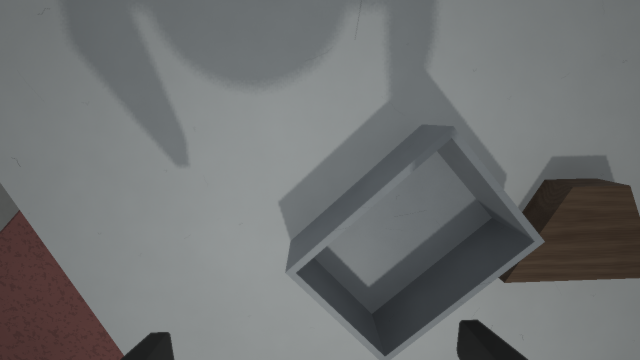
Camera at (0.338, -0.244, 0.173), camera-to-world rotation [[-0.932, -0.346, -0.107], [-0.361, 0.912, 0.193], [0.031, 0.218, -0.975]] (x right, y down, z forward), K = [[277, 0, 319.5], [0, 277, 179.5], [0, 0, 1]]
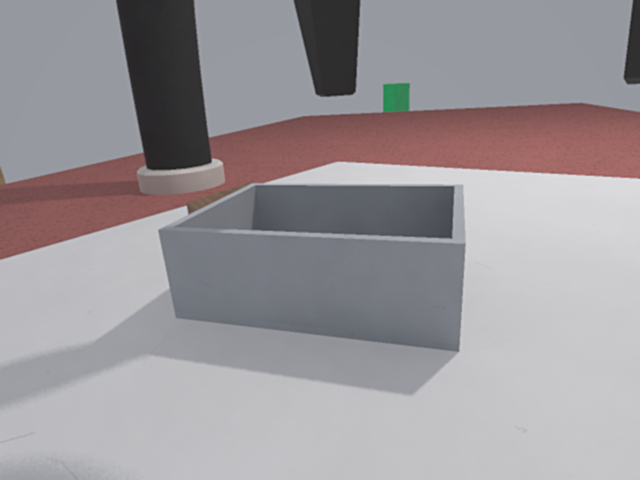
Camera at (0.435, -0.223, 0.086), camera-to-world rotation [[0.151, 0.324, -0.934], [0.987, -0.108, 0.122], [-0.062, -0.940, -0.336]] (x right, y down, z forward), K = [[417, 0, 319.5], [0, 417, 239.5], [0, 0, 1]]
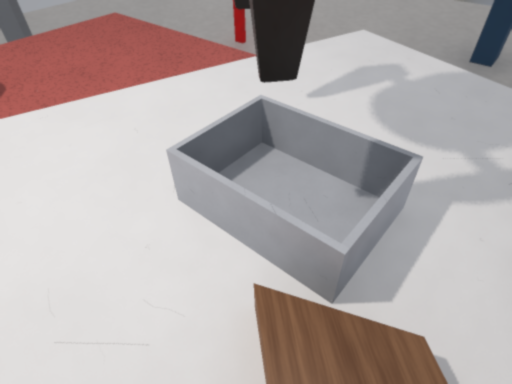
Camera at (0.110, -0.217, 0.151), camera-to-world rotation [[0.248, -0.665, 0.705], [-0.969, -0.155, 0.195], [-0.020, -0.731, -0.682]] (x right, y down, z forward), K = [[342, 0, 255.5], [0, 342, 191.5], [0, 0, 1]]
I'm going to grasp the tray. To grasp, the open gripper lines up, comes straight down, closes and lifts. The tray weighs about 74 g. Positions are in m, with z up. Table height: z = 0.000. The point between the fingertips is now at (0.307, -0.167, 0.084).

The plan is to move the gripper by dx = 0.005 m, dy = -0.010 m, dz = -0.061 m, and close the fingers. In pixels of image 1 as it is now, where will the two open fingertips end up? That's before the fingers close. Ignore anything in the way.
(218, 247) and (404, 241)

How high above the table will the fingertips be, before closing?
0.023 m

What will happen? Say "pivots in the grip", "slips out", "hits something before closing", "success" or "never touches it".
success
